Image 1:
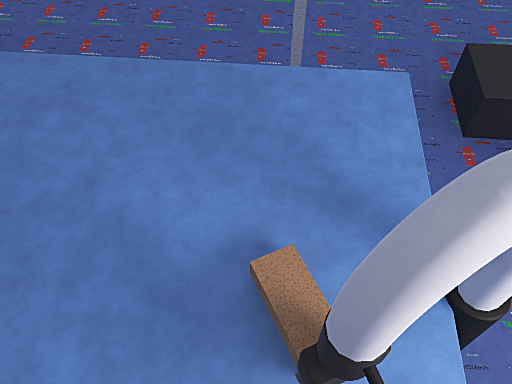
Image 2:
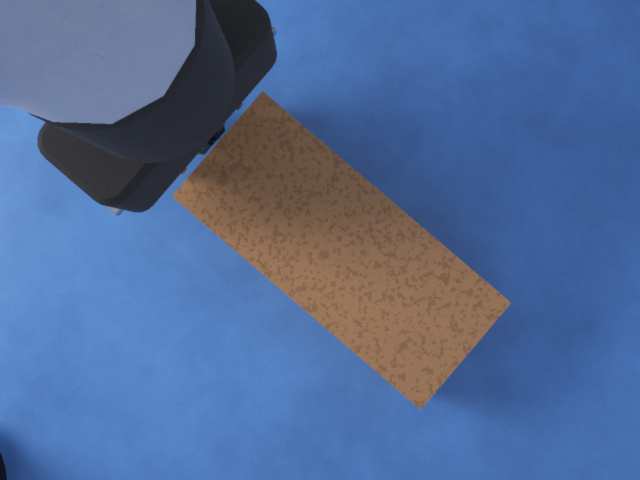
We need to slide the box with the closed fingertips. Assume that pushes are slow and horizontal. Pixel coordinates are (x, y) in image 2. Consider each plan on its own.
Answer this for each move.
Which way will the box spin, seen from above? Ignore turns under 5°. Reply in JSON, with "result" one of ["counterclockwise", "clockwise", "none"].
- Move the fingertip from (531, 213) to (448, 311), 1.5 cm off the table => {"result": "clockwise"}
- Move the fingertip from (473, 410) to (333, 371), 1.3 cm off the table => {"result": "clockwise"}
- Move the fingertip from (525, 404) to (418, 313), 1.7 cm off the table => {"result": "none"}
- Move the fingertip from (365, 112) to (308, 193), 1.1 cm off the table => {"result": "counterclockwise"}
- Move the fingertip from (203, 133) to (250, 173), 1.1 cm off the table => {"result": "none"}
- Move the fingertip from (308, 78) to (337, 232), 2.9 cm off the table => {"result": "counterclockwise"}
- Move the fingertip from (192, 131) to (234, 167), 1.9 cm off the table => {"result": "none"}
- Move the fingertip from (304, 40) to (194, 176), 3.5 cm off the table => {"result": "counterclockwise"}
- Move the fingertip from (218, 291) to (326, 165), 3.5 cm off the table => {"result": "clockwise"}
